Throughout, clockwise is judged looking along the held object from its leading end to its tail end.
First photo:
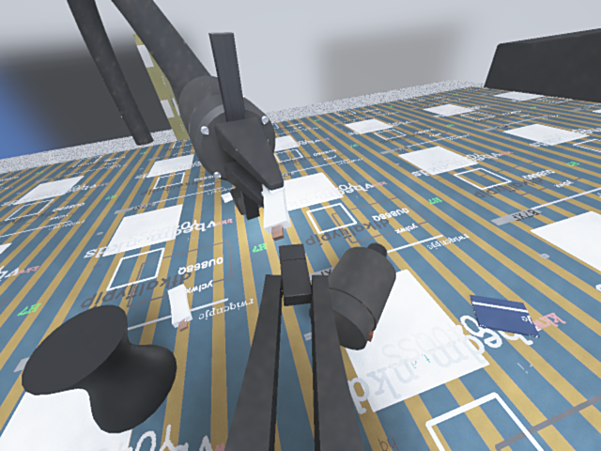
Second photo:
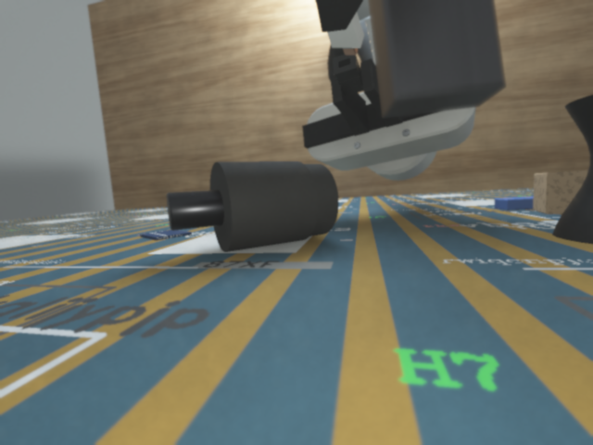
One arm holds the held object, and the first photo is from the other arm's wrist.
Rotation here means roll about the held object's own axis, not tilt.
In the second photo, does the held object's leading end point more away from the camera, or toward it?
Away

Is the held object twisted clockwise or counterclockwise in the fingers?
Counterclockwise
